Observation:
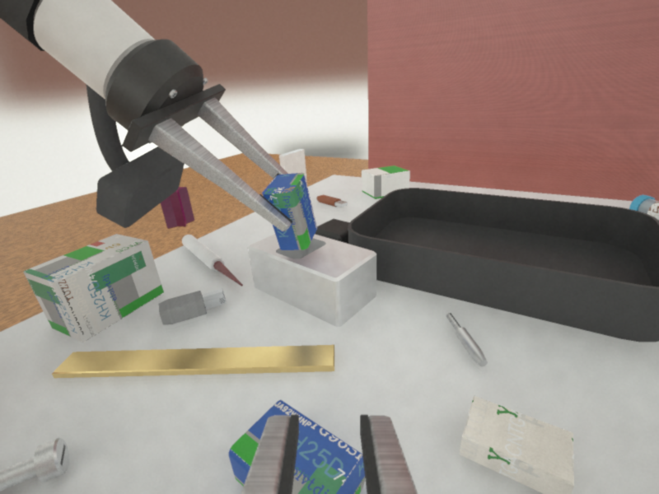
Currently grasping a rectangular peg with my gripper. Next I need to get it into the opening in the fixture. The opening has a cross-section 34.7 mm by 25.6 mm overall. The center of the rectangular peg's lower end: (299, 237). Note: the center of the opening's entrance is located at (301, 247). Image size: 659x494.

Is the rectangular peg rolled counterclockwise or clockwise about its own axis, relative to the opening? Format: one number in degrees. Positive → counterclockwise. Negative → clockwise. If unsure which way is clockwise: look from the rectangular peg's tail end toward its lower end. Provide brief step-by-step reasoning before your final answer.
Across its lower end, its midline runs from (285, 238) to (312, 237)
Matched to the opening, that would run from (288, 234) to (309, 241)
So it's rolled about 25° counterclockwise
Answer: +25
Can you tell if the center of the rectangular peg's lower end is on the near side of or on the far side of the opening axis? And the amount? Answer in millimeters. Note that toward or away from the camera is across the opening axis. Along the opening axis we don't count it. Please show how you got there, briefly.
Lower end at (299, 237), opening at (301, 247)
Gap along the axis ≈ 10.0 mm
Pushed straight in, it lands at (300, 250)
Its miss has a component of 3.0 px to the near side
Scale that way ≈ 0.57 px/mm
Offset = 3.0 / 0.57 = 5.3 mm
Answer: 5.3 mm to the near side
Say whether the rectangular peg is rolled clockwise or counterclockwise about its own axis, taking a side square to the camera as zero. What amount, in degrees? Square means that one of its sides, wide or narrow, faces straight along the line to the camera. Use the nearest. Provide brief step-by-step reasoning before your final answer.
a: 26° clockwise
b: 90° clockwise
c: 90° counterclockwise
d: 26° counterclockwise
Across its lower end, its midline runs from (285, 238) to (312, 237)
Square to the camera, that would run from (285, 241) to (313, 234)
So it's rolled about 26° clockwise
Answer: a
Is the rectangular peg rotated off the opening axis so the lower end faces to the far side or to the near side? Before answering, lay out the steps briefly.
If it were straight, the rectangular peg would be seen about 66° from end-on
It's seen about 59° from end-on
Its tail end leans 66 - 59 = 7° to the near side, so its lower end points to the far side
Answer: far side
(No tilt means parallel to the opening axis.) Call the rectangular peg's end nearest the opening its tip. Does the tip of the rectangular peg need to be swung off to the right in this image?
No.
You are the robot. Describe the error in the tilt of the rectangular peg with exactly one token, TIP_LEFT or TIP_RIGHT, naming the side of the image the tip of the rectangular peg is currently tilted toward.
TIP_RIGHT
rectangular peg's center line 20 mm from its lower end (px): (292, 214)
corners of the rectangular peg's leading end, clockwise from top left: (292, 227), (318, 226), (307, 249), (278, 250)
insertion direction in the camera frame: [0.05, 0.90, 0.43]
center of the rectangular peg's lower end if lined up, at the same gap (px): (300, 234)
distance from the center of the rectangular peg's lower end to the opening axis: 5.4 mm
